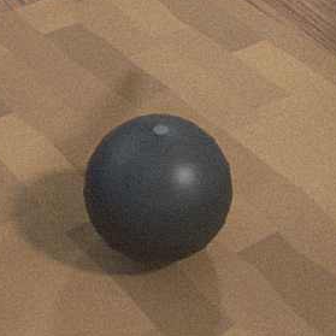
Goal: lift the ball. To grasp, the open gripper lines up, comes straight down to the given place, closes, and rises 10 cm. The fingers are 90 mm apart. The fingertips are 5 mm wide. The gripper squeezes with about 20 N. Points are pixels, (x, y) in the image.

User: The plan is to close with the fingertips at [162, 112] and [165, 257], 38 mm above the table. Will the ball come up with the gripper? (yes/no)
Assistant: yes
